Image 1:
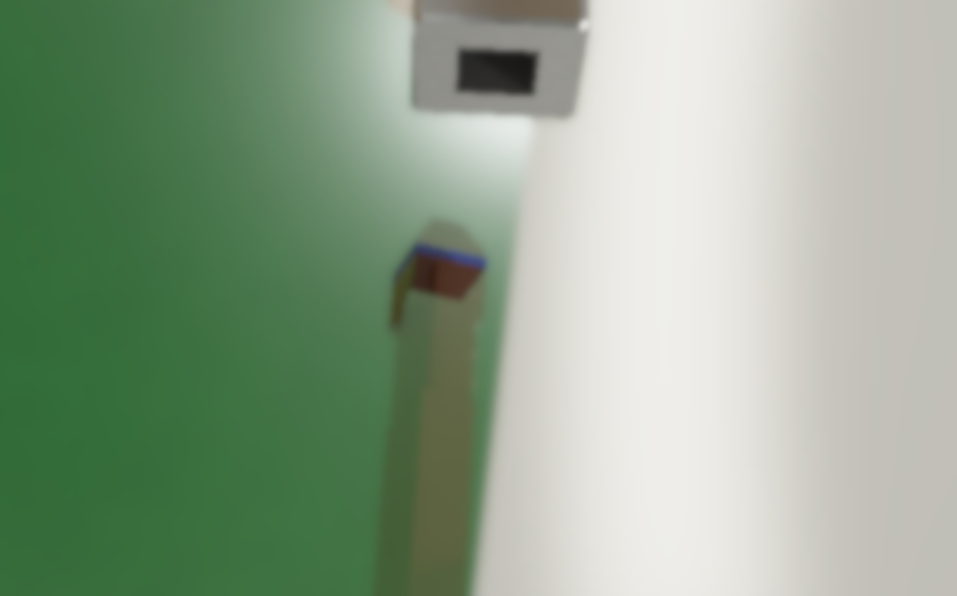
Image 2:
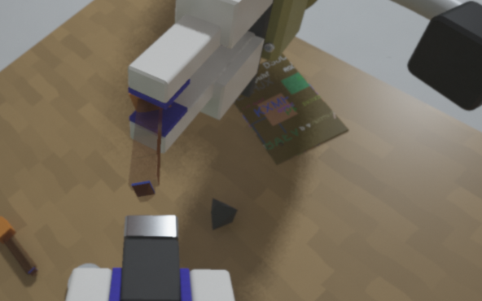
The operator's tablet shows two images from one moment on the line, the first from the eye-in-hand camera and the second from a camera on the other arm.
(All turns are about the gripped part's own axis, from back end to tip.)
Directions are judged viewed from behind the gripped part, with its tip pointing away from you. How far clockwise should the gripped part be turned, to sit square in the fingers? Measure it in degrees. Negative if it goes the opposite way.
-18.4
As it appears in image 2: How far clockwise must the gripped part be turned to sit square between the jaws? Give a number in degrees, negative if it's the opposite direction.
18.4
